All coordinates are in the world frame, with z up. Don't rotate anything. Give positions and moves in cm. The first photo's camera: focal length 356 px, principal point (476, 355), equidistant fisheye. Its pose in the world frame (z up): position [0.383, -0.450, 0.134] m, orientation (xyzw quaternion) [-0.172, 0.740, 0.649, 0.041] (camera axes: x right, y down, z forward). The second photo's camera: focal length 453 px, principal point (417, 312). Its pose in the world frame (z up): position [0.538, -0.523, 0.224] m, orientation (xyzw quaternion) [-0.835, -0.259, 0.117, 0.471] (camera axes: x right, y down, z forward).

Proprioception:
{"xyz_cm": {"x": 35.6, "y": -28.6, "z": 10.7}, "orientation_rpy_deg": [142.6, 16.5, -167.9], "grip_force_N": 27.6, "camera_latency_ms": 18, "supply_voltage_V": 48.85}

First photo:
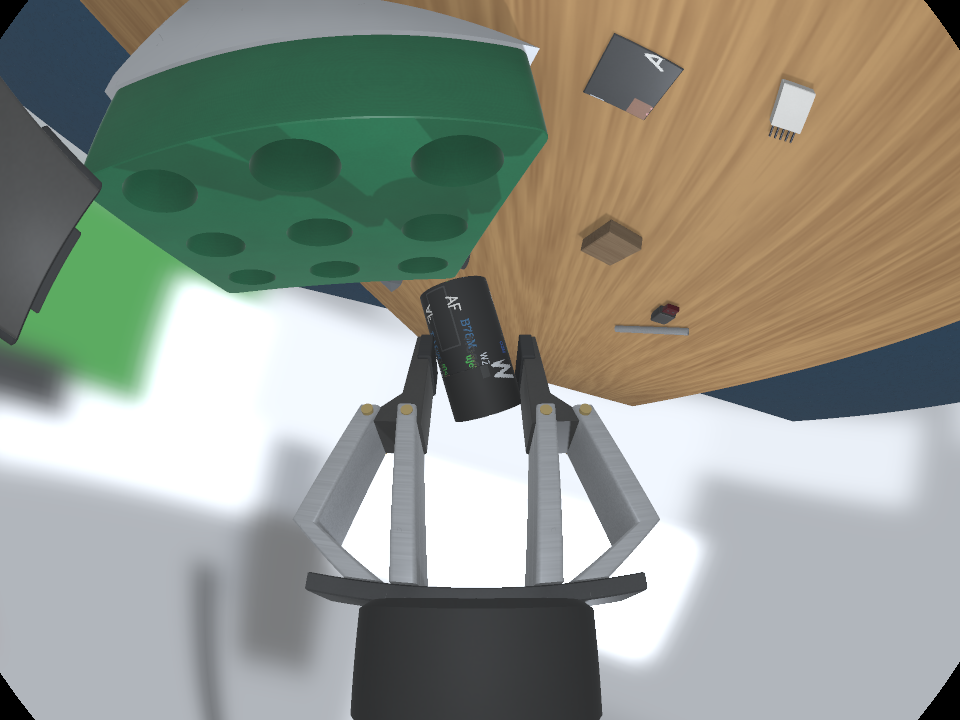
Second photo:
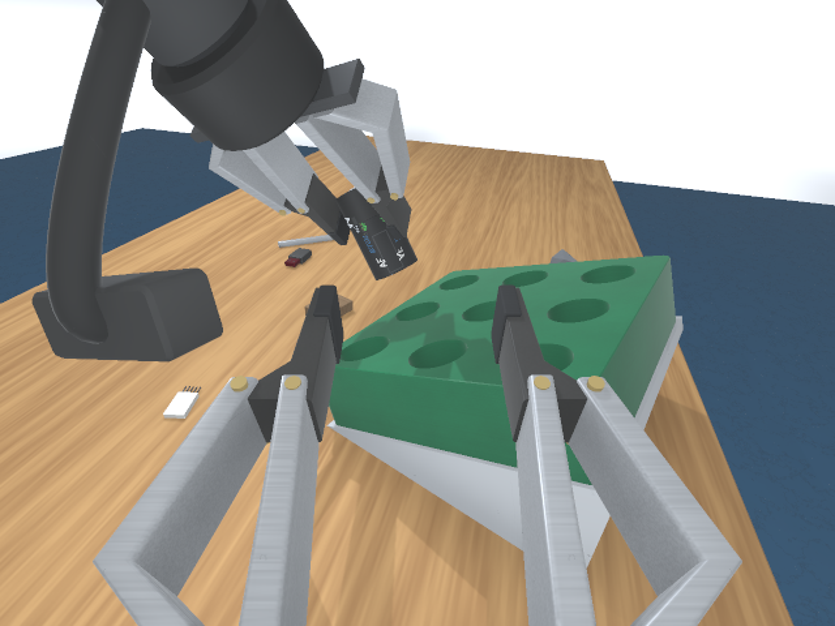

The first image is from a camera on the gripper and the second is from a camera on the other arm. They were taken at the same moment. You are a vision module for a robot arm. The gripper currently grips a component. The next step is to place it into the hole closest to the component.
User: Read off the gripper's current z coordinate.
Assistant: 10.7

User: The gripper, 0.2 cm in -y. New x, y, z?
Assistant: {"x": 35.6, "y": -28.8, "z": 10.7}

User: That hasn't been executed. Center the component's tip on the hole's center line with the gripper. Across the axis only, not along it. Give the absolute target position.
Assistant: {"x": 36.2, "y": -28.5, "z": 11.0}
